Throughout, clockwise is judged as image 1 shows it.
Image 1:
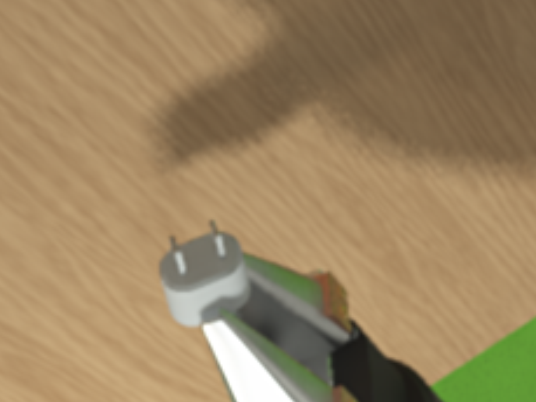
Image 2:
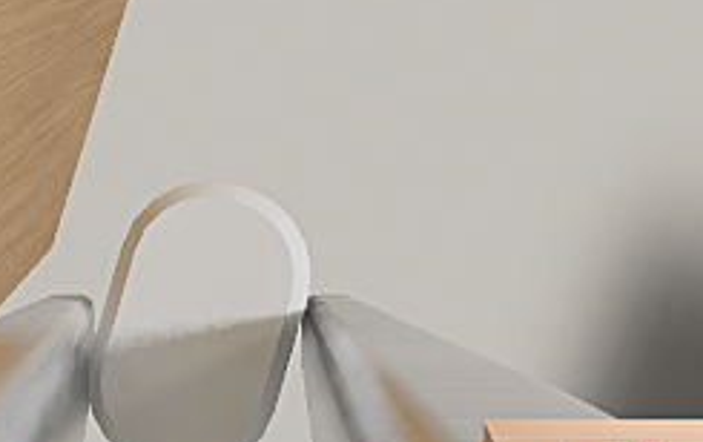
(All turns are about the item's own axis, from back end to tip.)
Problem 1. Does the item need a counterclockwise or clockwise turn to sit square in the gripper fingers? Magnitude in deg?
clockwise, 16.3°
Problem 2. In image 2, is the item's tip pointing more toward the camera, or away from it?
away
